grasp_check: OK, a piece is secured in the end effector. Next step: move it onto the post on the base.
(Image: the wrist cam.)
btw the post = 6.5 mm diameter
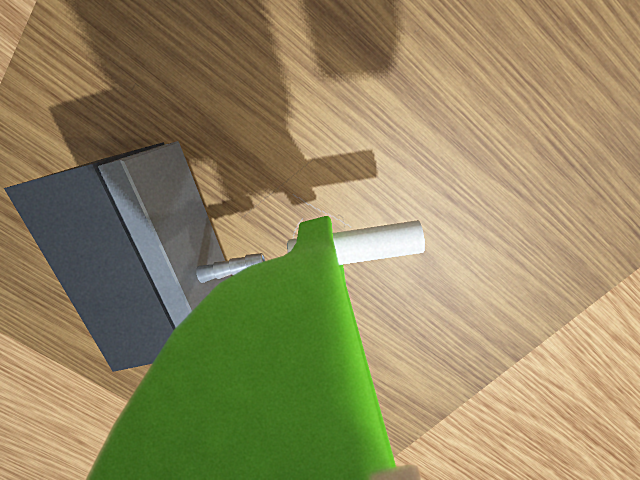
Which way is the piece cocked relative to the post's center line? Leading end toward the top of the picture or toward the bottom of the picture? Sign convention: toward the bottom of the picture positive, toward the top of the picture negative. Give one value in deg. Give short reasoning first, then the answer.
Leading end at x=290, y=255
30 mm back along its center line: x=379, y=242
If it were straight, that would be at x=377, y=235
The difference has a component of 7.2 px toward the bottom of the picture
At about 3.03 px/mm, that's 7.2 / 3.03 = 2.4 mm
Its tail end leans asin(2.4 / 30) = 5° that way, so its leading end points toward the top of the picture
Answer: -5
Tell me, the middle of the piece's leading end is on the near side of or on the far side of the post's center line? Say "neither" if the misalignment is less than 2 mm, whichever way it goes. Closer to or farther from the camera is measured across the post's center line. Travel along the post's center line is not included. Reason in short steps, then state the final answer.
Leading end at x=290, y=255, post at x=263, y=259
Gap along the axis ≈ 12.0 mm
Pushed straight on, it lands at x=256, y=263
Its miss has a component of 7.5 px to the near side
Scale that way ≈ 0.78 px/mm
Offset = 7.5 / 0.78 = 9.6 mm
Answer: Near side
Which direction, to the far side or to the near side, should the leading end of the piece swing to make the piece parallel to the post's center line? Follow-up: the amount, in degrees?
Far side, 2°
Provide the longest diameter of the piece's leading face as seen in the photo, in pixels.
32 px
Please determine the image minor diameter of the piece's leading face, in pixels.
5 px
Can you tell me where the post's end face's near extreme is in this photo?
x=261, y=260
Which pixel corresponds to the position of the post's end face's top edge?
x=261, y=253
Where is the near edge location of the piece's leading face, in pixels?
x=287, y=256
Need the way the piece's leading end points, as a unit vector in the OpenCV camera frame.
[-0.99, 0.15, 0.07]
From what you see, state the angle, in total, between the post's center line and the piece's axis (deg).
5°
